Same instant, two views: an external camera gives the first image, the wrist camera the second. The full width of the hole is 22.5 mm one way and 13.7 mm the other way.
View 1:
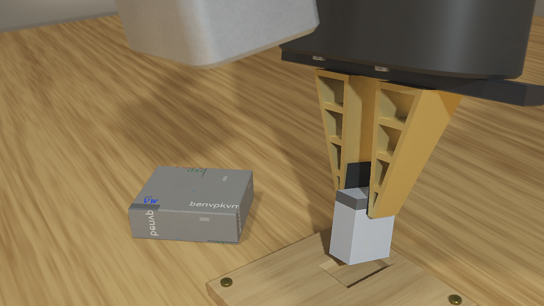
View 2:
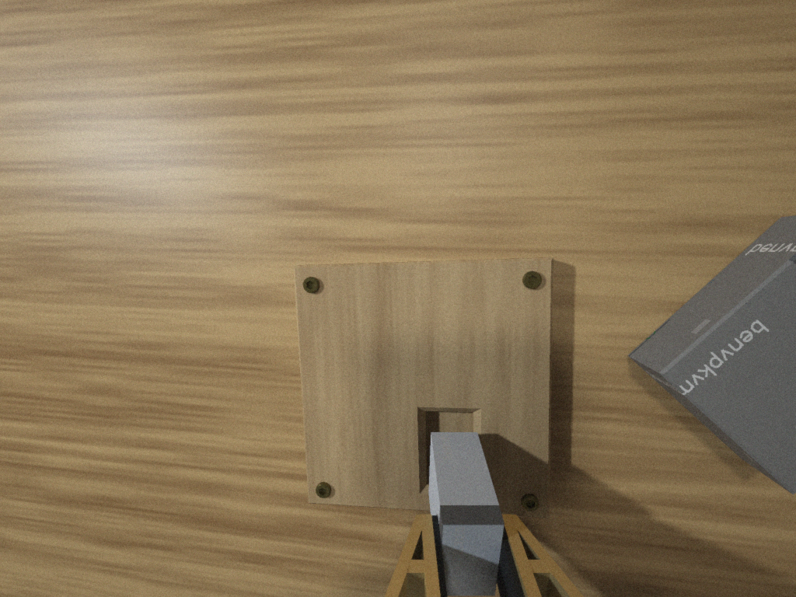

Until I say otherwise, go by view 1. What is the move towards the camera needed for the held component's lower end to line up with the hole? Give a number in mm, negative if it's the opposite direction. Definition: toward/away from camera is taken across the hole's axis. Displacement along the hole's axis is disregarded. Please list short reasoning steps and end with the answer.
View 1: leading end at (359, 255), hole at (357, 263)
View 2: leading end at (452, 463), hole at (449, 452)
Let g be the gap along the axis, d the offset away from view 1's camera, and s the offset to the right in view 1
s ≈ 0.4 mm
In view 1 it looks 3.4 mm out along the axis: 0.79 g + 0.61 d = 3.4
In view 2 it looks 0.7 mm across the axis (right is positive): 0.72 d - 0.69 s = 0.7
Solving: g = 3.3 mm, d = 1.4 mm
Answer: 1.4

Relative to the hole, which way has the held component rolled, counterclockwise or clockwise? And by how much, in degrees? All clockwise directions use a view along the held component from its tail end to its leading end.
clockwise, 3°

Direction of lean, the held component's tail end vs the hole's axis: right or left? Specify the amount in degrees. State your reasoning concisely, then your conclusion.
Leading end at (359, 255)
20 mm back along its center line: (365, 207)
If it were straight, that would be at (361, 213)
The difference has a component of 3.9 px right
At about 2.62 px/mm, that's 3.9 / 2.62 = 1.5 mm
Its tail end leans asin(1.5 / 20) = 4° that way, so its leading end points left
Answer: right, 4°

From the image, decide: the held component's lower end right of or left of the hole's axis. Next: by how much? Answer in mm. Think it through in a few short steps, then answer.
Leading end at (359, 255), hole at (357, 263)
Gap along the axis ≈ 3.3 mm
Pushed straight in, it lands at (358, 262)
Its miss has a component of 0.9 px right
Scale that way ≈ 2.53 px/mm
Offset = 0.9 / 2.53 = 0.4 mm
Answer: right, 0.4 mm

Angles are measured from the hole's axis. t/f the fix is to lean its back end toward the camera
true

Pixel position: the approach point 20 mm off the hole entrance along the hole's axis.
(359, 222)

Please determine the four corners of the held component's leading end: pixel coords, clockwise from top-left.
(329, 253), (368, 246), (388, 257), (349, 265)

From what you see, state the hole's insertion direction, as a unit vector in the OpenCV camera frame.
[0.03, 0.89, 0.45]

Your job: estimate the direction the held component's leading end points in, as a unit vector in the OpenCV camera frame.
[-0.09, 0.97, 0.23]

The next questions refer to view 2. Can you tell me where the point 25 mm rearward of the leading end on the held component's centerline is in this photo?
(468, 555)

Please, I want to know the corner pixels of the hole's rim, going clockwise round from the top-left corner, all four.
(424, 413), (474, 415), (474, 491), (426, 488)

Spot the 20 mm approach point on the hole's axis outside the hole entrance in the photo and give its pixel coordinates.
(449, 499)

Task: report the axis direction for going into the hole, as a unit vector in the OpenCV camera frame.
[0.14, -0.12, 0.98]

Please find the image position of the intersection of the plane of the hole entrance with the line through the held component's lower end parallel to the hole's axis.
(451, 456)

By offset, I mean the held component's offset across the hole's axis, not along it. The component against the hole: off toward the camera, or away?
away

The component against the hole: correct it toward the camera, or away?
toward the camera
